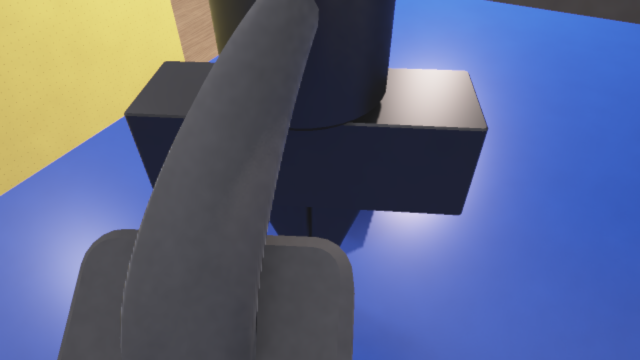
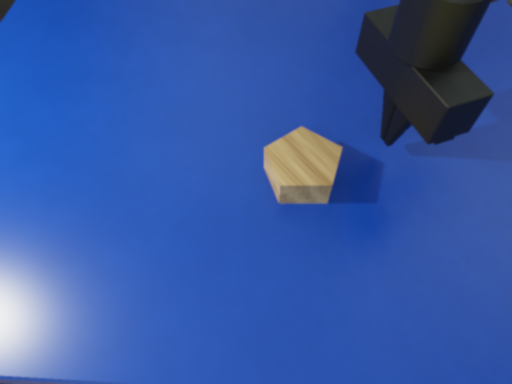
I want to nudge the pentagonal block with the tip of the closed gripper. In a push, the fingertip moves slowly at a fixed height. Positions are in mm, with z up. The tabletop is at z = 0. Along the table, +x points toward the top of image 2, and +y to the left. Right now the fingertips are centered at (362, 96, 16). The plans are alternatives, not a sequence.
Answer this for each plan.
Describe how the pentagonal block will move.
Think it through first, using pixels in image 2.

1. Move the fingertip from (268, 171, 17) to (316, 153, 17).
Center of mass: (302, 167)
Path: (310, 235) to (327, 183)
Looking along the push, its line passes 24 mm right of the center of mass.
Pushing on the right turns it counterclockwise.
Answer: It slides, and turns counterclockwise by about 20° (seen from above).

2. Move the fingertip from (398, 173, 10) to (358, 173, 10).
Center of mass: (302, 167)
Path: (297, 117) to (299, 149)
Looking along the push, its line passes 1 mm right of the center of mass.
That leaves almost no lever to turn it.
Answer: It slides along with almost no turn.

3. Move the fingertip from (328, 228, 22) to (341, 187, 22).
Center of mass: (302, 167)
Path: (237, 168) to (285, 156)
Looking along the push, its line passes 10 mm left of the center of mass.
Pushing on the left turns it clockwise.
Answer: It slides, and turns clockwise by about 5° (seen from above).

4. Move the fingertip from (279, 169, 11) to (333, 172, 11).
Center of mass: (302, 167)
Path: (310, 226) to (303, 170)
Looking along the push, its line passes 1 mm right of the center of mass.
That leaves almost no lever to turn it.
Answer: It slides along with almost no turn.

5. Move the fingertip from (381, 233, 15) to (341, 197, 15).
Center of mass: (302, 167)
Path: (233, 126) to (274, 161)
Looking along the push, its line passes 15 mm right of the center of mass.
Pushing on the right turns it counterclockwise.
Answer: It slides, and turns counterclockwise by about 15° (seen from above).

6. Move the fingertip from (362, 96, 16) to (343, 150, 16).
Center of mass: (302, 167)
Path: (385, 141) to (327, 158)
The line of the push goes through the center of mass.
That leaves almost no lever to turn it.
Answer: It slides along with almost no turn.

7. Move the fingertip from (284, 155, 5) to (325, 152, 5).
Center of mass: (302, 167)
Path: (327, 224) to (325, 182)
Looking along the push, its line passes 21 mm right of the center of mass.
Pushing on the right turns it counterclockwise.
Answer: It slides, and turns counterclockwise by about 30° (seen from above).

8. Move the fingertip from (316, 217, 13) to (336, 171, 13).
Center of mass: (302, 167)
Path: (250, 186) to (303, 167)
The line of the push goes through the center of mass.
That leaves almost no lever to turn it.
Answer: It slides along with almost no turn.
